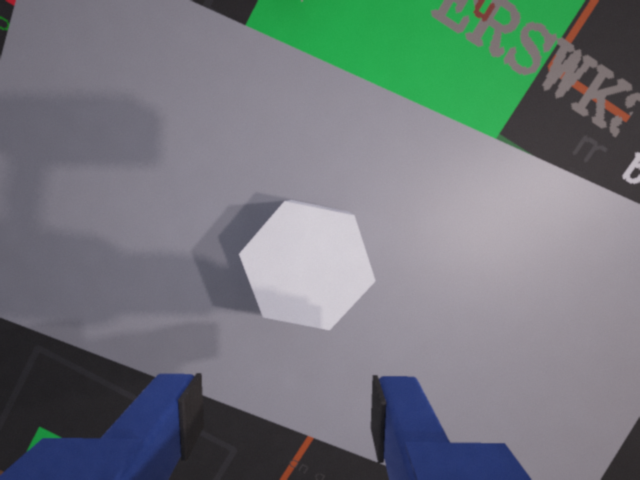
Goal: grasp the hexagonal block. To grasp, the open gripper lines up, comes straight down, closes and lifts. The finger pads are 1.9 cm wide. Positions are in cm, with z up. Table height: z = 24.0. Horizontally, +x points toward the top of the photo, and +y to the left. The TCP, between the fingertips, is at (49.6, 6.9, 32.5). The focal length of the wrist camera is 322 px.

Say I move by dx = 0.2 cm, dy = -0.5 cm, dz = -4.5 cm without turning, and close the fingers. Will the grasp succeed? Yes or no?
No
